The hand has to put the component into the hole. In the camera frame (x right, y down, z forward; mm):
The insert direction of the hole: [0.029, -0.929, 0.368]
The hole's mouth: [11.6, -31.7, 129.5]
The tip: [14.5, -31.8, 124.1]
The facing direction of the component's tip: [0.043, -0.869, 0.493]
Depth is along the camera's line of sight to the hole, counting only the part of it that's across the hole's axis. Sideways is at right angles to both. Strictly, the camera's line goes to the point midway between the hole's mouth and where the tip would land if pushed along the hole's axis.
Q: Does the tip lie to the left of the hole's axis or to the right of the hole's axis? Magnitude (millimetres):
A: 3 mm right
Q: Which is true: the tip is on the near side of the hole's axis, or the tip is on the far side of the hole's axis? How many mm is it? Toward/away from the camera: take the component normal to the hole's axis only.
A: 5 mm to the near side
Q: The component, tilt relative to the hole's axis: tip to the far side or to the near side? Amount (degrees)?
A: 8 degrees to the far side
